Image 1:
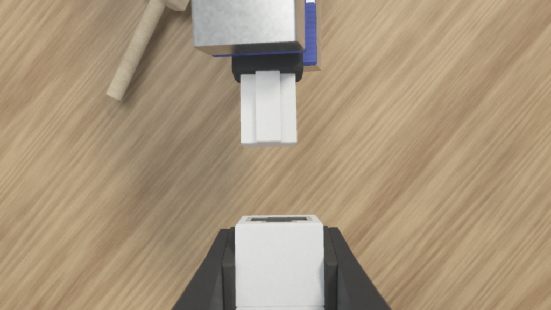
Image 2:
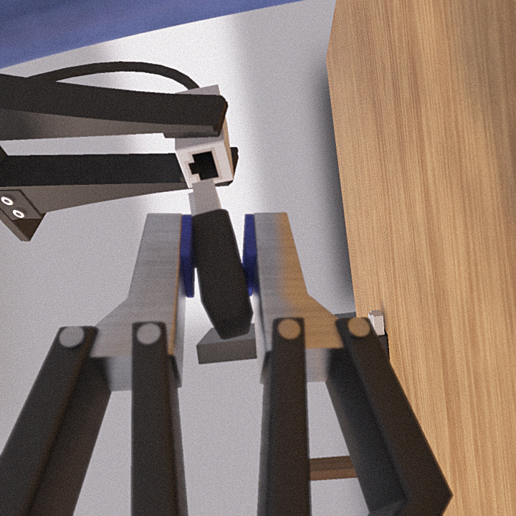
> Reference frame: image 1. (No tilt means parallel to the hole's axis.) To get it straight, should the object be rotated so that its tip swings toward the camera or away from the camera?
Away from the camera
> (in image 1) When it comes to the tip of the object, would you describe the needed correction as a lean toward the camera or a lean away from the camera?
Away
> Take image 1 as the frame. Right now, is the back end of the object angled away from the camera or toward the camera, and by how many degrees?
Away from the camera, 5 degrees
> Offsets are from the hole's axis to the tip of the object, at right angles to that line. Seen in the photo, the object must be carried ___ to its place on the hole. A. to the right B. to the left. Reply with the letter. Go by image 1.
A
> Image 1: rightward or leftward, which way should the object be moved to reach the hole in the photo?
rightward
